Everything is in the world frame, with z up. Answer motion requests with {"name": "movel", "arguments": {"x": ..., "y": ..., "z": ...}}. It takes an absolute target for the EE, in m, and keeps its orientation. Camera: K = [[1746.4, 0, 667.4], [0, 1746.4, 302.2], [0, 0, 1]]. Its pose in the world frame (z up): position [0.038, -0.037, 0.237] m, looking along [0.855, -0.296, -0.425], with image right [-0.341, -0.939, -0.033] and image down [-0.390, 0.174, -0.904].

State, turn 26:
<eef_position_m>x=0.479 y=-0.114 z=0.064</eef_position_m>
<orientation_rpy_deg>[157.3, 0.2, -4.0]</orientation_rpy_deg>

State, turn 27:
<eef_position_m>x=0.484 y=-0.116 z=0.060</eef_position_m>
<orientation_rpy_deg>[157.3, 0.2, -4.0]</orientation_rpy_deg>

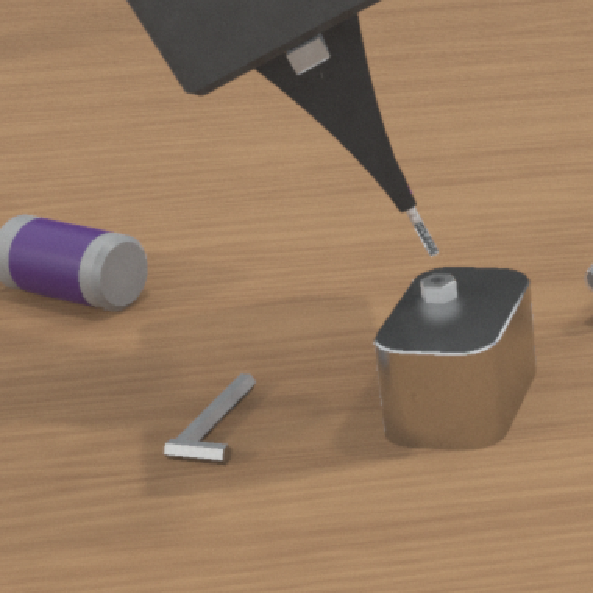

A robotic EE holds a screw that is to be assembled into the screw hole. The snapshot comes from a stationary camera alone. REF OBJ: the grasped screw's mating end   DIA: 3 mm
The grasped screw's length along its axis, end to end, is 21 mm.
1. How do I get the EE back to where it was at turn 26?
{"name": "movel", "arguments": {"x": 0.479, "y": -0.114, "z": 0.064}}
